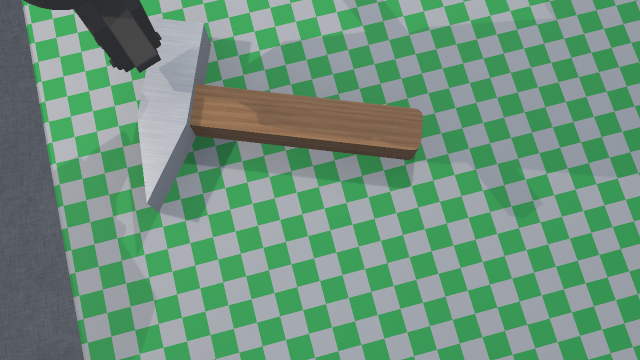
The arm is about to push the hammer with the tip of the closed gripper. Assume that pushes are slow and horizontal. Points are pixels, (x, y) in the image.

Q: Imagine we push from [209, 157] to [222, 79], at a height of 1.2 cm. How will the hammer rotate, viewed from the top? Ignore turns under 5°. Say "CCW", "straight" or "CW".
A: CCW
